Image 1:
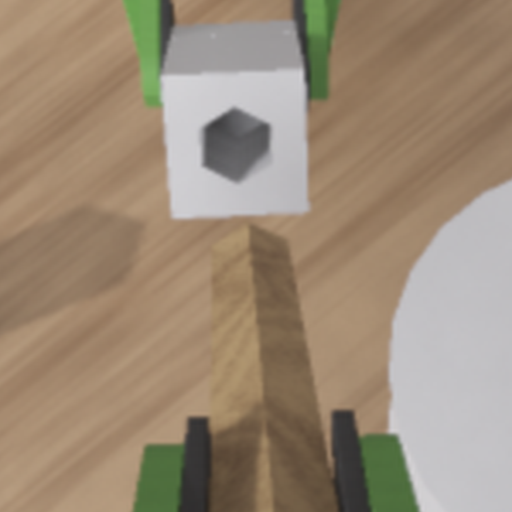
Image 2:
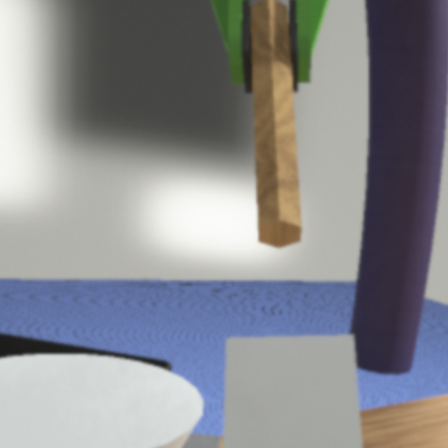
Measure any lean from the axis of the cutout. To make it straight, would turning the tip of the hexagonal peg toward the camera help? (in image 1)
Yes
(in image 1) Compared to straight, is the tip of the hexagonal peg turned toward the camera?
No
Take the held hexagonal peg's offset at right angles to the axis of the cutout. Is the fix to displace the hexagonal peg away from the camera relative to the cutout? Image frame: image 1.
No
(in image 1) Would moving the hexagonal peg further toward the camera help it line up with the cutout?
Yes
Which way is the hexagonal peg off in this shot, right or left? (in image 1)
It's off to the right.
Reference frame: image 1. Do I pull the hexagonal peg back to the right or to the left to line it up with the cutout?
left
